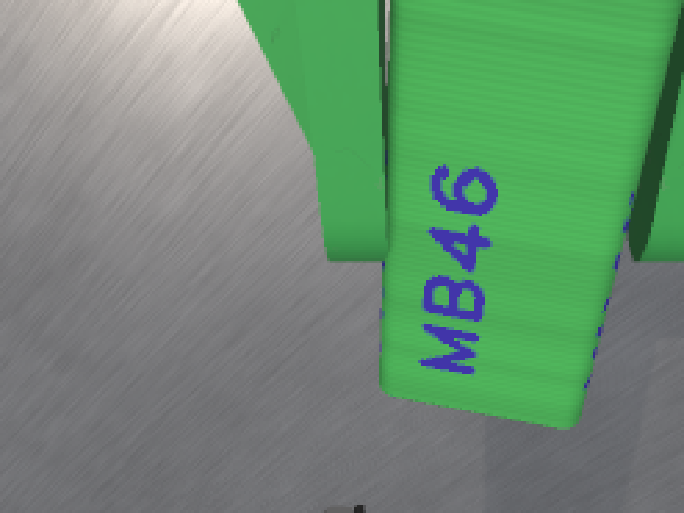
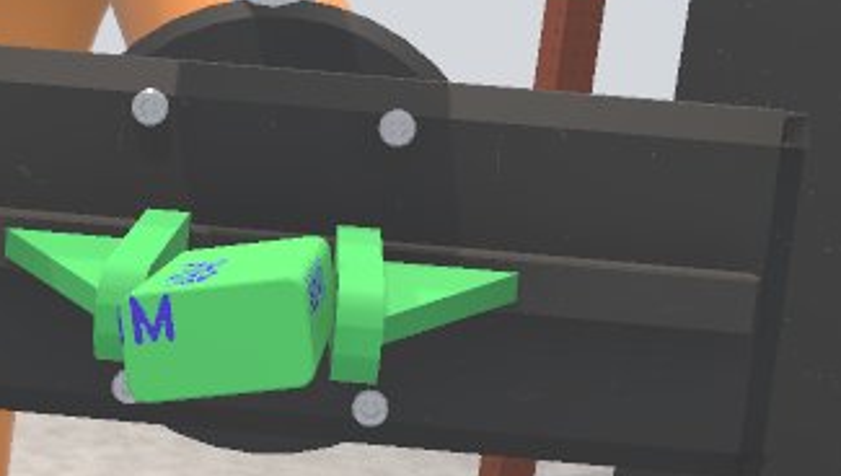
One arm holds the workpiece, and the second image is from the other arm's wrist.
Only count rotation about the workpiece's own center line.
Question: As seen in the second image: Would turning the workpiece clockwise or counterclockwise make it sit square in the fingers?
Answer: Clockwise
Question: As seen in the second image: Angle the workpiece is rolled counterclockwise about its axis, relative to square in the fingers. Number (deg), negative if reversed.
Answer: 12
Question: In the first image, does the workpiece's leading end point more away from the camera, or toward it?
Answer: Away
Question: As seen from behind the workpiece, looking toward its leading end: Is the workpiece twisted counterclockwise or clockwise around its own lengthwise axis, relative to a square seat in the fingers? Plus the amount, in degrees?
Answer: Clockwise, 12°
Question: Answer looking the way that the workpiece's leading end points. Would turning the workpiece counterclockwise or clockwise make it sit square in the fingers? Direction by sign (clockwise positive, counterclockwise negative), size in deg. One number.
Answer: -12
